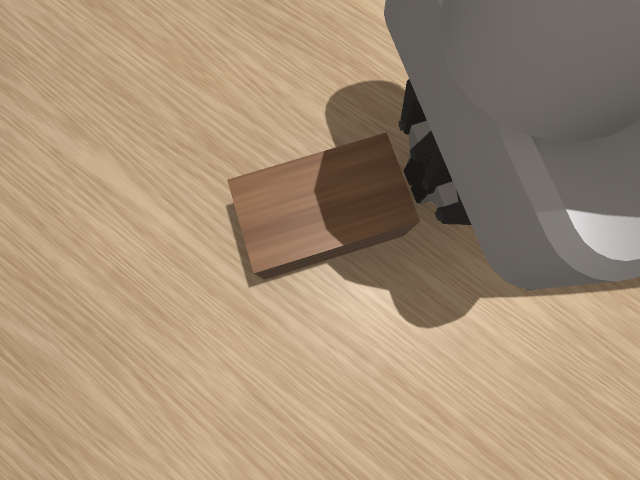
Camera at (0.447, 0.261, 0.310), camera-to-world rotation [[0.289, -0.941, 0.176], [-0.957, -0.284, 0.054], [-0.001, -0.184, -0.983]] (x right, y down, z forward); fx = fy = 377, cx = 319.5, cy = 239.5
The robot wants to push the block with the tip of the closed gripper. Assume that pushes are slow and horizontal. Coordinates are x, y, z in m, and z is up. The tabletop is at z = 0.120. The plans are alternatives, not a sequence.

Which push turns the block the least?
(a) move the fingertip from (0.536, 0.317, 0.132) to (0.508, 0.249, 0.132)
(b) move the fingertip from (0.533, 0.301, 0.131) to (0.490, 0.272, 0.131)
(b)

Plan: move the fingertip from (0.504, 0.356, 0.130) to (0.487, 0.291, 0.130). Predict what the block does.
It slides, and turns counterclockwise by about 30° (seen from above).

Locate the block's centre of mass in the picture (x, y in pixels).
(322, 210)

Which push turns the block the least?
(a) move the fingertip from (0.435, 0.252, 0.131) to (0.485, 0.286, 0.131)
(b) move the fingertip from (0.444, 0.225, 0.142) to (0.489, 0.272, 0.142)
(b)
